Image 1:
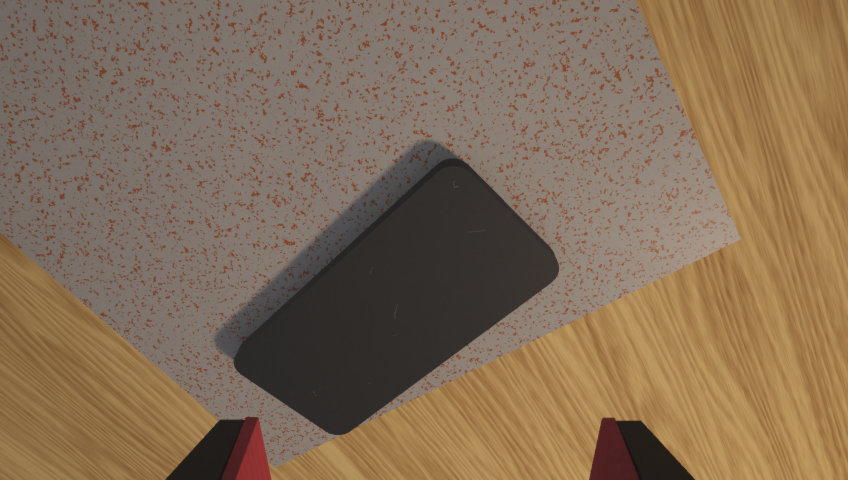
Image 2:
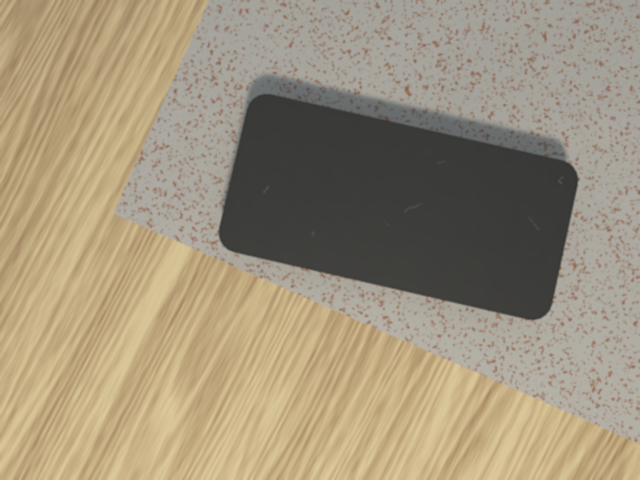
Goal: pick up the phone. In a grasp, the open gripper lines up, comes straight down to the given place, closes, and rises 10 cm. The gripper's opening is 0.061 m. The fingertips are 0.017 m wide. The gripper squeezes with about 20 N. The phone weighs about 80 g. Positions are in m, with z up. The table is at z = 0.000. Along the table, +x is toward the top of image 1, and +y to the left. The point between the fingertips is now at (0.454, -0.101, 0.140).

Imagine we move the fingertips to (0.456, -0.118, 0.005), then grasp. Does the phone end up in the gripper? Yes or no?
No

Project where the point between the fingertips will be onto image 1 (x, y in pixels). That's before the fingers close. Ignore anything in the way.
(471, 176)
